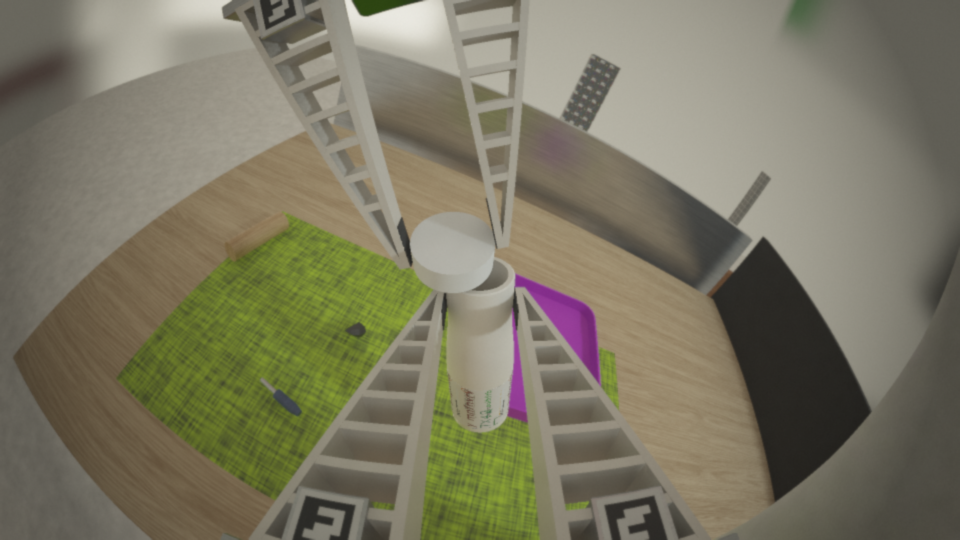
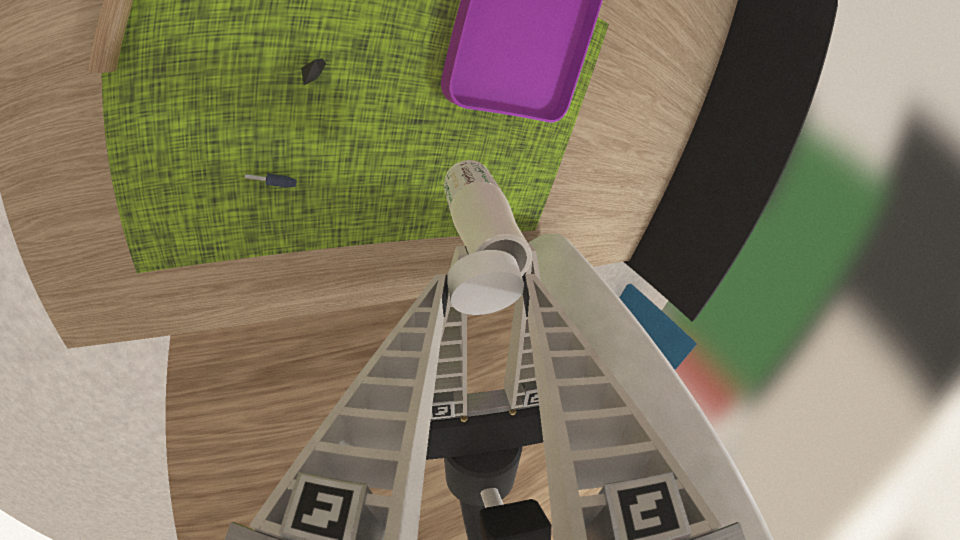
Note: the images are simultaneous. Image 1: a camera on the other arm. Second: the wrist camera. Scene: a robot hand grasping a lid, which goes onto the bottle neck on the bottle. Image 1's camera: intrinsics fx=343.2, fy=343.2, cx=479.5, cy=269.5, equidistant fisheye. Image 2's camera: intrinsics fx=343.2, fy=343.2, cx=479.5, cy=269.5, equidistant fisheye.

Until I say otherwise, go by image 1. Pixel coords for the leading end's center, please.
(453, 260)
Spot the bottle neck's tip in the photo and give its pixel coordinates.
(480, 273)
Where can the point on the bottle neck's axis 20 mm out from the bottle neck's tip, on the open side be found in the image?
(480, 230)
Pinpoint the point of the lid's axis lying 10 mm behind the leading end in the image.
(452, 243)
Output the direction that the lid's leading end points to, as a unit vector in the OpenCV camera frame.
[-0.05, 0.61, 0.79]
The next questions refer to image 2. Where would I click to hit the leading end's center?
(482, 273)
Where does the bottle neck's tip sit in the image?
(502, 261)
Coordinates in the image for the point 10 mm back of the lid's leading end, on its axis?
(487, 291)
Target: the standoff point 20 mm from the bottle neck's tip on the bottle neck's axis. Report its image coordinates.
(513, 288)
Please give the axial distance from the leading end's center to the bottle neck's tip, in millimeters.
7.0 mm
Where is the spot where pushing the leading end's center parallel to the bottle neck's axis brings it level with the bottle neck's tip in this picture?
(479, 264)
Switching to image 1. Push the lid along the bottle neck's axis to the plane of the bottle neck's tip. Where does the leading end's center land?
(453, 274)
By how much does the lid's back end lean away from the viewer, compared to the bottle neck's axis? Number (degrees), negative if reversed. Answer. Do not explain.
-17
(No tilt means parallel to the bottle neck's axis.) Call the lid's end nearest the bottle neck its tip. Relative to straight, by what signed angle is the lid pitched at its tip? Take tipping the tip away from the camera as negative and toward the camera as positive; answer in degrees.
-17°
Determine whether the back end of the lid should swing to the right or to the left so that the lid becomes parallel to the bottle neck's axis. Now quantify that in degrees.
left, 2°
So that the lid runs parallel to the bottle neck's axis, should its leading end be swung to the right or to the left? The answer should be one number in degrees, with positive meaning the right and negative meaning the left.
2
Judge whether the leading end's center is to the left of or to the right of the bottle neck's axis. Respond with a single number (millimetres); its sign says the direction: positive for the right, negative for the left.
-10.9
